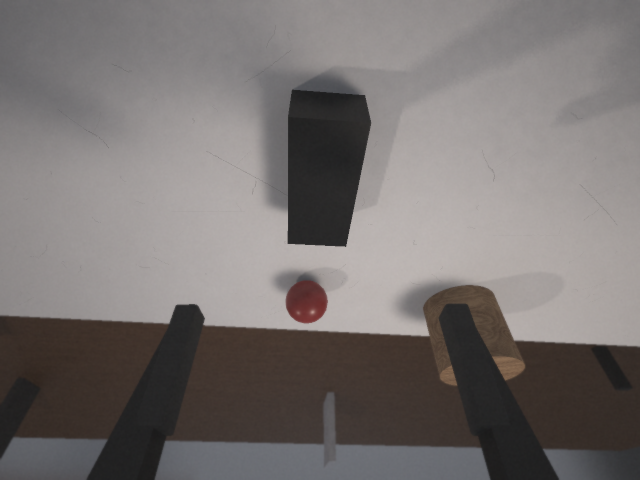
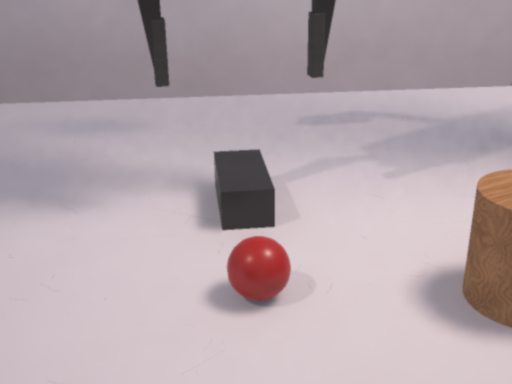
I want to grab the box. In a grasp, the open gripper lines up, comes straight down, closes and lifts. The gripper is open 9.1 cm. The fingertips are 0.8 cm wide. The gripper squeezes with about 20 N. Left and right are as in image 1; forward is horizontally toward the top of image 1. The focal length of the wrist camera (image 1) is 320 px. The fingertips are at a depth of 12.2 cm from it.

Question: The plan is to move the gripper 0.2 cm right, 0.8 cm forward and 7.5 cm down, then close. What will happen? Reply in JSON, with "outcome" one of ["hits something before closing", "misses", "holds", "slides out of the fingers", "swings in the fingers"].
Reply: {"outcome": "holds"}
